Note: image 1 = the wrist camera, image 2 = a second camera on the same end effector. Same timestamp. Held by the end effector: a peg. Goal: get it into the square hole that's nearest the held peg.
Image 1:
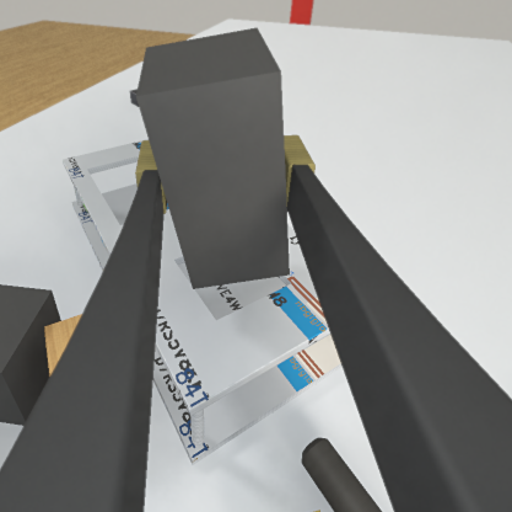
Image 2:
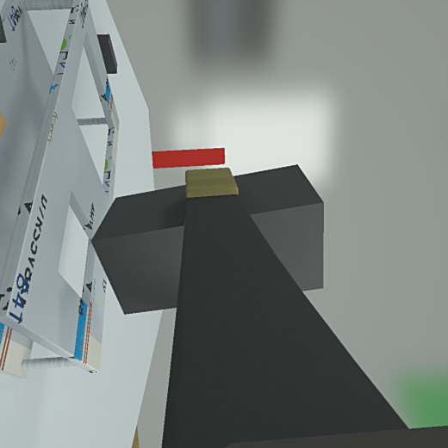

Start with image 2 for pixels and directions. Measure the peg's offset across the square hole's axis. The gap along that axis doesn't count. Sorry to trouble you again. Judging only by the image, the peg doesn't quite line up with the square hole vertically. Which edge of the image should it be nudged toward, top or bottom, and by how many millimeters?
Top, 2 mm
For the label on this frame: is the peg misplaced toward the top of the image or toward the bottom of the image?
Bottom
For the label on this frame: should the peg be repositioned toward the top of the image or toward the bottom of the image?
Top
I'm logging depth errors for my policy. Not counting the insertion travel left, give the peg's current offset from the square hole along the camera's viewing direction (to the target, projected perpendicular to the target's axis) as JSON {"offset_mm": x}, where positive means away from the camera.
{"offset_mm": -1}
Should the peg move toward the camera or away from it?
away
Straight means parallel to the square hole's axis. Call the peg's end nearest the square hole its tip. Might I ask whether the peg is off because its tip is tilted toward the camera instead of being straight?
No
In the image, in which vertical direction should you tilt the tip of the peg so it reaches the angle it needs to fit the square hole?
Up
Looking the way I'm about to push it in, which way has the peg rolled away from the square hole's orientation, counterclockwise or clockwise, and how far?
Clockwise, 27°.
